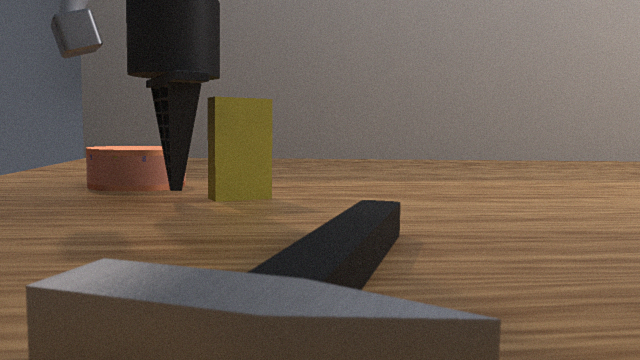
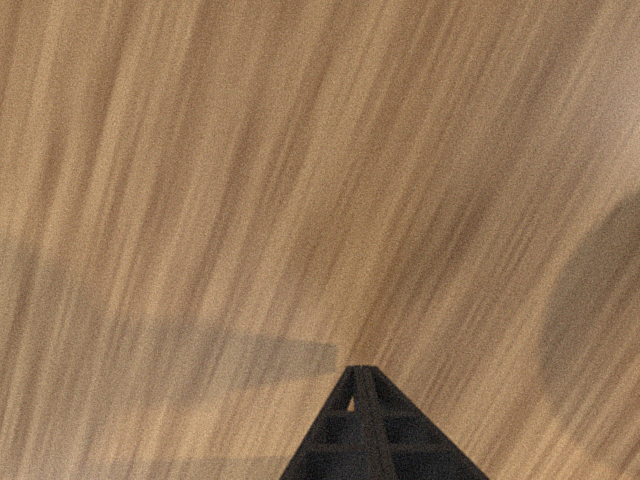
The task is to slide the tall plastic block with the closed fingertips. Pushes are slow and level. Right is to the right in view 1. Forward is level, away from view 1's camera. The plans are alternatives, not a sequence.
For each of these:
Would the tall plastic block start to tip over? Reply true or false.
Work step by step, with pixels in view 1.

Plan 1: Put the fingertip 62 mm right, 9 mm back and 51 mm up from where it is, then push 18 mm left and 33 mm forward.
Center of mass: (240, 148)
Path: (259, 122) to (240, 122)
The push is 59 mm up, and the edge of the base is 9 mm past the center of mass.
Tipping takes table friction over about 0.2, and most tables have more.
Answer: true

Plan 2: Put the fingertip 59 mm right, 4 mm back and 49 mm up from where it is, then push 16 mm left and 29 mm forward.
Center of mass: (240, 148)
Path: (256, 124) to (240, 124)
The push is 58 mm up, and the edge of the base is 9 mm past the center of mass.
Tipping takes table friction over about 0.2, and most tables have more.
Answer: true
